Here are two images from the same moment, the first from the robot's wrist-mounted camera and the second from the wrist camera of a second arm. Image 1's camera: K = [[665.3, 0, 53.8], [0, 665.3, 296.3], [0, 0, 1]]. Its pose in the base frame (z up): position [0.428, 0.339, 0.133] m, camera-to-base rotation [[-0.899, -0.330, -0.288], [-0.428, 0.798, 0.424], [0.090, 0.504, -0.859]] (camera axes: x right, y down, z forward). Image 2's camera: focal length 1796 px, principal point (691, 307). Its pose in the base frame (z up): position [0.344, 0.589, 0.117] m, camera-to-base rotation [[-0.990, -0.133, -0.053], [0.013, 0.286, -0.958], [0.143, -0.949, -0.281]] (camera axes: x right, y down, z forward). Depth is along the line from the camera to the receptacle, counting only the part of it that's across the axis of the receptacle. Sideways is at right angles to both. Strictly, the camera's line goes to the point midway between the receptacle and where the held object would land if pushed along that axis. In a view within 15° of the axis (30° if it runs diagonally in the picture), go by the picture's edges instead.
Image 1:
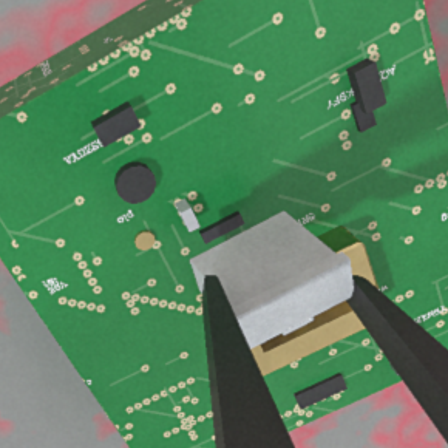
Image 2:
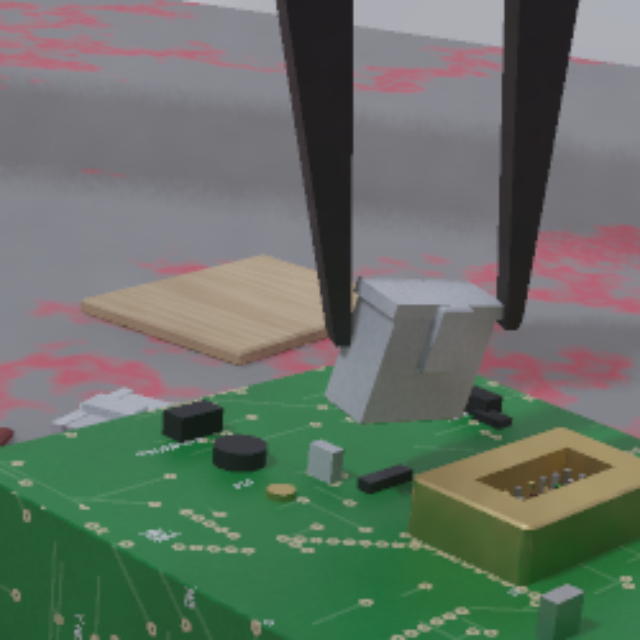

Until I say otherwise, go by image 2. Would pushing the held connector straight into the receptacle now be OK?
Not yet. Swing the held connector's tail end 12° left, pivoting on its leading end. Twist it 5° counterclockwise, as seen from its tail end. Shift the held connector 20.4 mm right and 9.3 mm towards the camera. Then guide it straight in.

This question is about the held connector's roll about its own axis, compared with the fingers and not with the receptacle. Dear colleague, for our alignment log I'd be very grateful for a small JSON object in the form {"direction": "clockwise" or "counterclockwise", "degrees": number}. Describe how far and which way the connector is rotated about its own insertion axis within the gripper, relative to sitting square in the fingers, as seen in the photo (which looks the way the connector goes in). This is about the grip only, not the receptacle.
{"direction": "counterclockwise", "degrees": 22}

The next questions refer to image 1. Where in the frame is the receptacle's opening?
(302, 317)

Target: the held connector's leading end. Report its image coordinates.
(240, 250)

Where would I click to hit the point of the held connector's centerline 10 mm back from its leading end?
(271, 281)

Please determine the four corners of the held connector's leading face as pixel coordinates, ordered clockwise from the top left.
(188, 258), (283, 210), (289, 242), (199, 289)

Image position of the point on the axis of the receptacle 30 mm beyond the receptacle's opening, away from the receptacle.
(382, 421)

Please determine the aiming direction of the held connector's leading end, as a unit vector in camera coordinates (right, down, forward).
[-0.28, -0.56, 0.78]

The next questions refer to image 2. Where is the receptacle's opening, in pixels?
(546, 472)

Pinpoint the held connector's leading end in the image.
(393, 409)

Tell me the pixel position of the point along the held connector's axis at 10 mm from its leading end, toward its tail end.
(417, 340)

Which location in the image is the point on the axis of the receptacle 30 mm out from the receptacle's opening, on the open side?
(575, 247)

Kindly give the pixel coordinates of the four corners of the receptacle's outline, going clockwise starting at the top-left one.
(474, 479), (567, 447), (615, 466), (523, 501)

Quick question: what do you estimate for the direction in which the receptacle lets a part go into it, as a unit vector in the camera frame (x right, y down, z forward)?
[-0.14, 0.95, 0.28]

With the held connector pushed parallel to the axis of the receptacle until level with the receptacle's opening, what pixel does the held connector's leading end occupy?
(391, 429)

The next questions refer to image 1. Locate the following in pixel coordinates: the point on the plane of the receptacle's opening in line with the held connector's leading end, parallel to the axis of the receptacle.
(234, 243)
